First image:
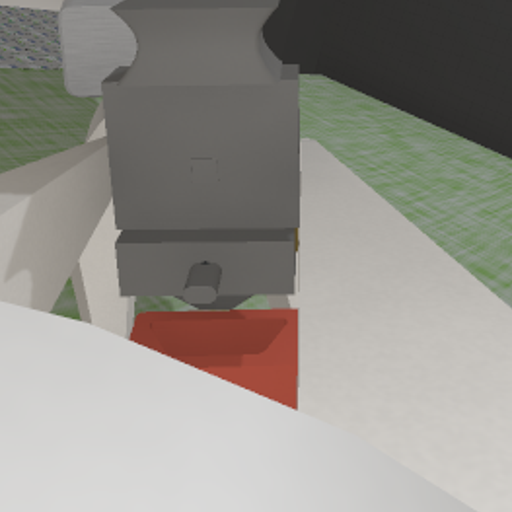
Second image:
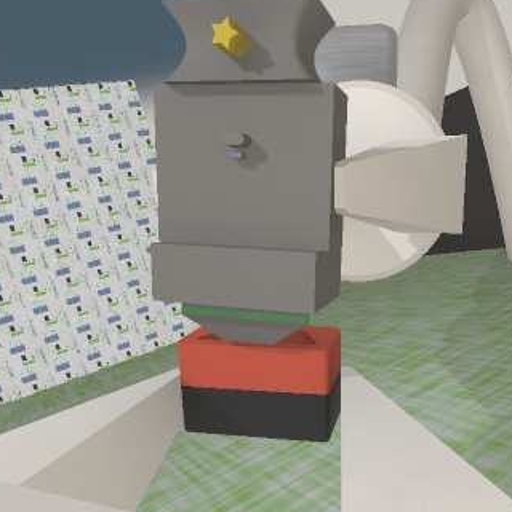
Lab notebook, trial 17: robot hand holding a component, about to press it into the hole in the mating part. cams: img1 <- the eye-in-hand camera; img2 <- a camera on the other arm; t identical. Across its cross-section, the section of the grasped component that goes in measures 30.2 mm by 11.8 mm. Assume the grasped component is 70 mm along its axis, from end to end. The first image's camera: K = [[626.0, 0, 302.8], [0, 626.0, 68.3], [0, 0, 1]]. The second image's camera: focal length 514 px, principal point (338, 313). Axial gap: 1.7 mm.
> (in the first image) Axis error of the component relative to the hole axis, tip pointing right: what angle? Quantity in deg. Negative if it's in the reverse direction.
2
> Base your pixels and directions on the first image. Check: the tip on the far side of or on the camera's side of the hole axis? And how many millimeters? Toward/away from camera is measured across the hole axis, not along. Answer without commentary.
far side, 10.0 mm
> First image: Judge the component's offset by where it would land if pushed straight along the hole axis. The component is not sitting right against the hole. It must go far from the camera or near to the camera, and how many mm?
Near to the camera, by 10.0 mm.
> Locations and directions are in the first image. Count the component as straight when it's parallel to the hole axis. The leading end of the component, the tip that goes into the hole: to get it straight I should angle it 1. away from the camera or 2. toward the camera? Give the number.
2
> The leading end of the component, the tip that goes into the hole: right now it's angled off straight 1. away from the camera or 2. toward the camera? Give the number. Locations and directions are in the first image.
1
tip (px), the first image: (217, 303)
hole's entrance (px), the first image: (217, 336)
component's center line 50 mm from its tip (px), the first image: (205, 97)
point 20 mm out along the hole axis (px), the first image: (216, 252)
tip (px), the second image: (251, 340)
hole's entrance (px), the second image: (262, 334)
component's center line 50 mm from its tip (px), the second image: (252, 117)
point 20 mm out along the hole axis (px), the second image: (258, 257)
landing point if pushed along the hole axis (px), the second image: (252, 347)
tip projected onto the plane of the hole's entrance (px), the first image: (217, 309)
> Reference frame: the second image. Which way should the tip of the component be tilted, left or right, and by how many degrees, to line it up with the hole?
Right, 3 degrees
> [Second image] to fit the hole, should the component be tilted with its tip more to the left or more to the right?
right
